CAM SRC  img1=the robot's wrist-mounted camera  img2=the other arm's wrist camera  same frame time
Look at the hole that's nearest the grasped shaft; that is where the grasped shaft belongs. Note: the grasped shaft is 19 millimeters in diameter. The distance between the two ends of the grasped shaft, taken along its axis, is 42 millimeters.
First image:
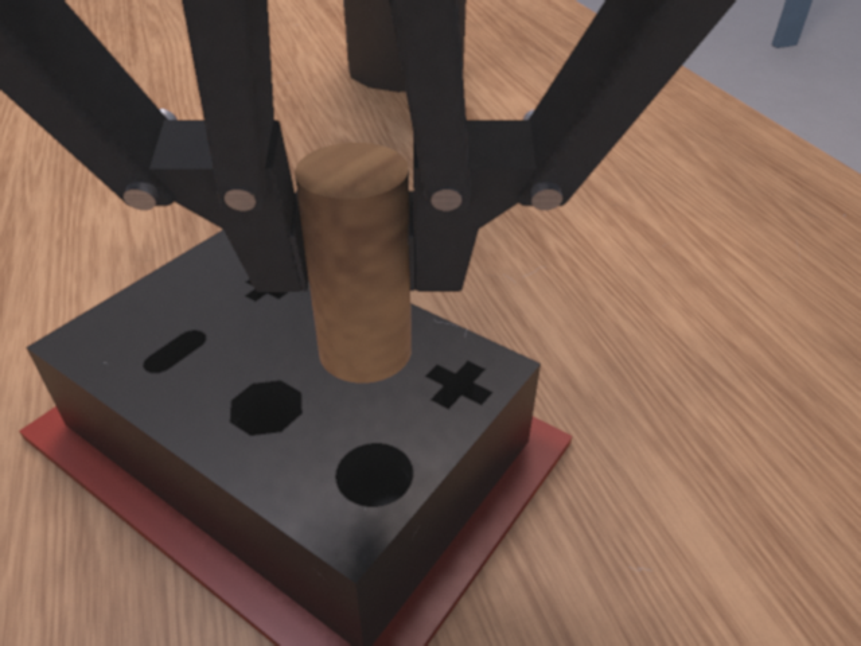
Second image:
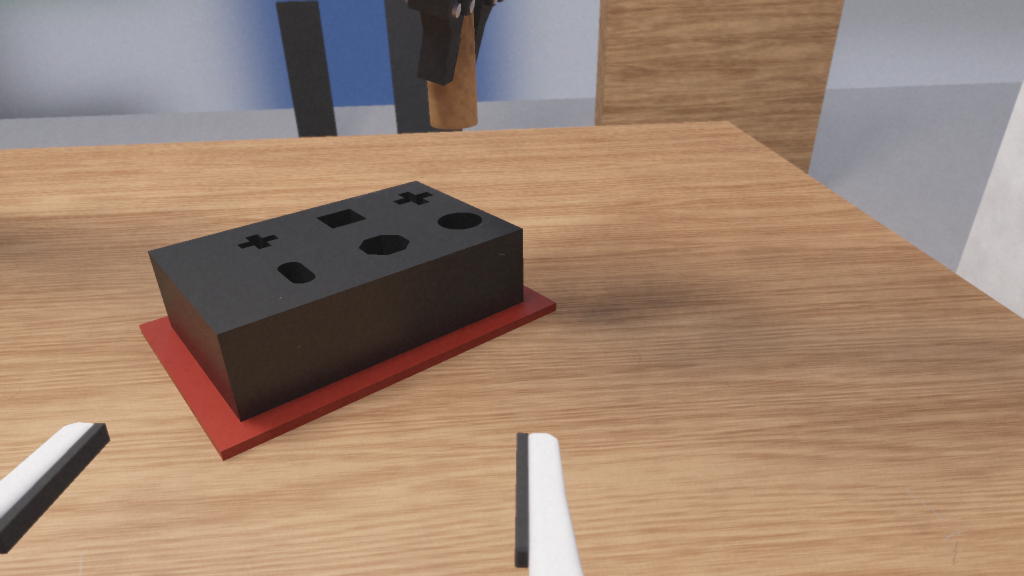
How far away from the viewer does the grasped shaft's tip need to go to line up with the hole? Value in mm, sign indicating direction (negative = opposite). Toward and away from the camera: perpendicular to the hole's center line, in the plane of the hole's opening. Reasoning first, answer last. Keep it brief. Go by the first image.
The first image: tip at (365,349), hole at (374,473)
The second image: tip at (454,123), hole at (459,220)
Let g be the gap along the axis, d the offset away from the first image's camera, and s the offset to the right in the first image
s ≈ 0.0 mm
In the first image it looks 25.1 mm out along the axis: 0.6 g + 0.8 d = 25.1
In the second image it looks 38.8 mm out along the axis: 0.93 g + 0.09 d + 0.37 s = 38.8
Solving: g = 41.7 mm, d = 0.1 mm
Answer: -0.1
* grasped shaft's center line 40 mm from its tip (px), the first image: (352,178)
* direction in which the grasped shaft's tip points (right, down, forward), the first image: [0.00, 0.76, 0.66]
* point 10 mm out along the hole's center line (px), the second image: (458,198)
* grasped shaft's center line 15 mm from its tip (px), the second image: (452,84)
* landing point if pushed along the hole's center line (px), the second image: (459,220)
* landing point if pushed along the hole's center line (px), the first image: (374,473)
